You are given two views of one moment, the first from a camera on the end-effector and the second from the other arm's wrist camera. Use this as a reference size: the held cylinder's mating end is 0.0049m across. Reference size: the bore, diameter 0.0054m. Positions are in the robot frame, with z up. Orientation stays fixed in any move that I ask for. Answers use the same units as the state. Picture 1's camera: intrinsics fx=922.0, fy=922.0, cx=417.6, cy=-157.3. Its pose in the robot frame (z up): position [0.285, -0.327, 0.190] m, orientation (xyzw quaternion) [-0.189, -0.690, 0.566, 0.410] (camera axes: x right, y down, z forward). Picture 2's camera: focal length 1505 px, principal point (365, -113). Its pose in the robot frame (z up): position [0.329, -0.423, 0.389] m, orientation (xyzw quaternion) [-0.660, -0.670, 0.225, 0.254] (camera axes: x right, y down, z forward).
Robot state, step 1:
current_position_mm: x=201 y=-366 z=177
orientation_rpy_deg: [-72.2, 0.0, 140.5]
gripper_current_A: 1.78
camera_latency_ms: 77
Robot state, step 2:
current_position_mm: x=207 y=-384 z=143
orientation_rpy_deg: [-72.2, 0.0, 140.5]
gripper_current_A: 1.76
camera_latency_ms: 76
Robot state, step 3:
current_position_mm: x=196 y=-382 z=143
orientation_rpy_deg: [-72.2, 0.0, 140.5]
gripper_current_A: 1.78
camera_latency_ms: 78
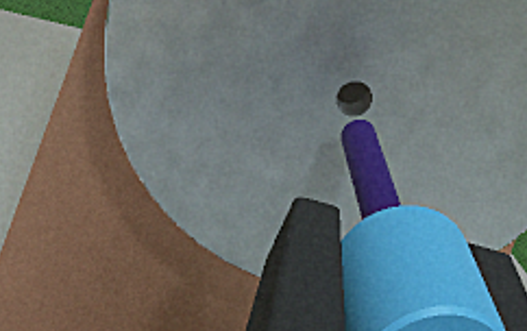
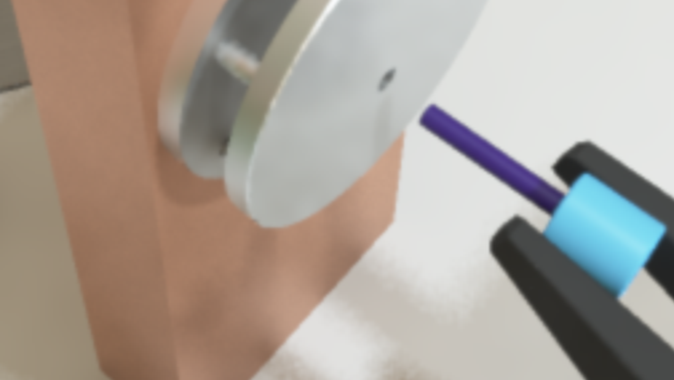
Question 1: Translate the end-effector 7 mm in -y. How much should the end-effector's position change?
x=0 y=-7 z=0

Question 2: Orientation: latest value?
[-72.2, 0.0, 140.5]

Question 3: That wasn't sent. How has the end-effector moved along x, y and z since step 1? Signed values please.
x=-5 y=-16 z=-34
